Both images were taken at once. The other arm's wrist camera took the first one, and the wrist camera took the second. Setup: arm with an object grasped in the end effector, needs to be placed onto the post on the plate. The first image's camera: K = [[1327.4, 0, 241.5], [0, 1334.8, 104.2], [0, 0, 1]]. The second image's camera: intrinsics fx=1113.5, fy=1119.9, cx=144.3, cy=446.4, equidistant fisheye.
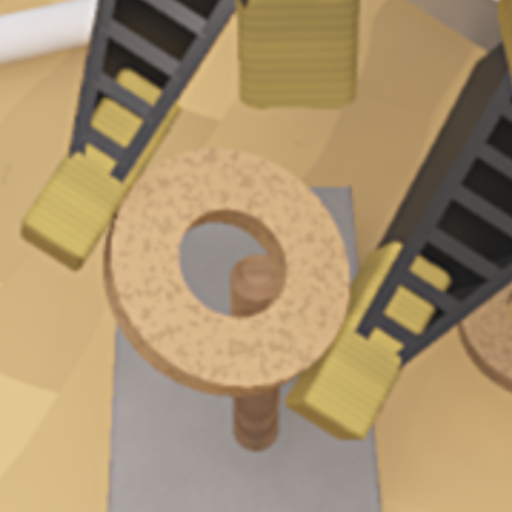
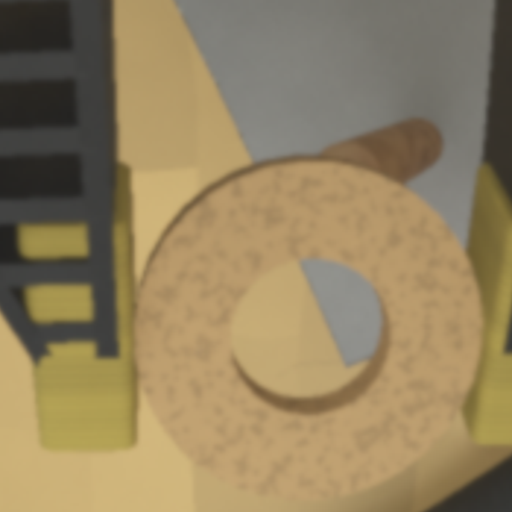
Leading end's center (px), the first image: [222, 275]
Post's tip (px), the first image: [257, 270]
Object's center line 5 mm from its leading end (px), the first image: [233, 262]
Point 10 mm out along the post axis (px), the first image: [257, 233]
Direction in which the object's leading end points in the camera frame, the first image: [-0.32, 0.46, 0.83]
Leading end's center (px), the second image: [305, 323]
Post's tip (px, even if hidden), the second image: [341, 180]
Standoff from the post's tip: 16.6 mm
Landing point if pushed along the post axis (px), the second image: [341, 290]
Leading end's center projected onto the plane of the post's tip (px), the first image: [223, 335]
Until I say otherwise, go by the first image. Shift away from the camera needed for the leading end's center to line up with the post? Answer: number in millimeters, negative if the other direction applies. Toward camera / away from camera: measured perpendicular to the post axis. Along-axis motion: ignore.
11.7
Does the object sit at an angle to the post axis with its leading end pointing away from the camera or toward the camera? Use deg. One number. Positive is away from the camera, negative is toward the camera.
12
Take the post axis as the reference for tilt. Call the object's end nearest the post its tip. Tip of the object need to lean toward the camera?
Yes
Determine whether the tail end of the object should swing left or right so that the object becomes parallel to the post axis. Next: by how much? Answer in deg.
19° left
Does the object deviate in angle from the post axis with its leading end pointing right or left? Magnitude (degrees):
19° left
